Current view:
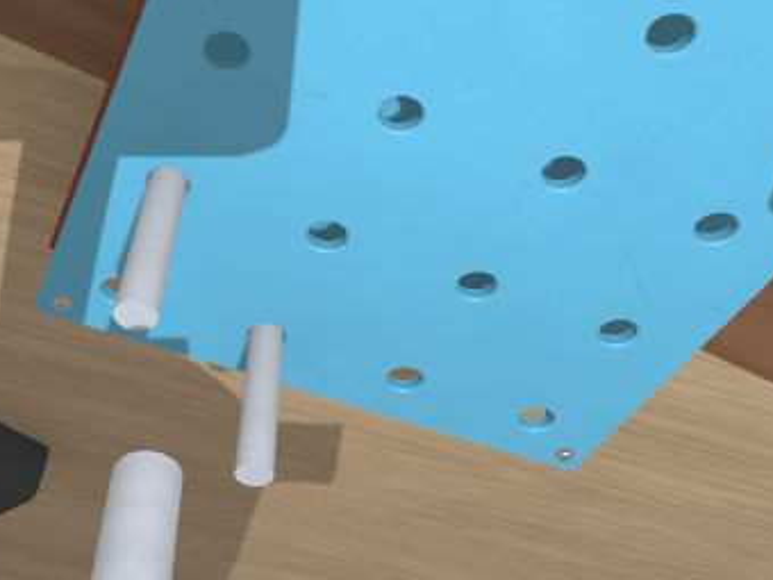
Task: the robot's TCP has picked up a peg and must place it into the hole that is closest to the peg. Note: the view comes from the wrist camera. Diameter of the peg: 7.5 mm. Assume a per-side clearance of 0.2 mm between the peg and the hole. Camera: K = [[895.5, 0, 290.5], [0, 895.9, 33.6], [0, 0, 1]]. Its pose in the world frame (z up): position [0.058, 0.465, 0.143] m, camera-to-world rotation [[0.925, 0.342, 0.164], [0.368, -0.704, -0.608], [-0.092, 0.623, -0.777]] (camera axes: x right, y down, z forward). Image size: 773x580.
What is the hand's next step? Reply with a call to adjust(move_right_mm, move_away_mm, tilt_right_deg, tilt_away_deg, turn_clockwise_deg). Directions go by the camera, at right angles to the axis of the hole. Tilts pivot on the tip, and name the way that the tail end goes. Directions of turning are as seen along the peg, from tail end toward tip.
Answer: adjust(-0.6, -3.1, -2, 9, 0)
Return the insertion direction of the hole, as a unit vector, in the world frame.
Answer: [0.00, -0.11, -0.99]
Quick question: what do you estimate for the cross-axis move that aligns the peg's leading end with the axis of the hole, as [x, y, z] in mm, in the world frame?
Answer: [-1.1, 2.9, -0.3]
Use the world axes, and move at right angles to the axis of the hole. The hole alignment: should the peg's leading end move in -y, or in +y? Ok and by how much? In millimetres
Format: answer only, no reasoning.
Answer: 3 mm +y
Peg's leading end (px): [147, 476]
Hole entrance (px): [226, 52]
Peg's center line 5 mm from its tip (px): [140, 519]
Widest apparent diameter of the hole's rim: 46 px
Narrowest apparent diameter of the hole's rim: 37 px
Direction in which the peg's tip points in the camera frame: [-0.01, -0.41, 0.91]
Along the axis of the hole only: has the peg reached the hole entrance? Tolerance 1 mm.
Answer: No
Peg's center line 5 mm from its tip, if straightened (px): [138, 523]
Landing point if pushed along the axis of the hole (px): [226, 67]
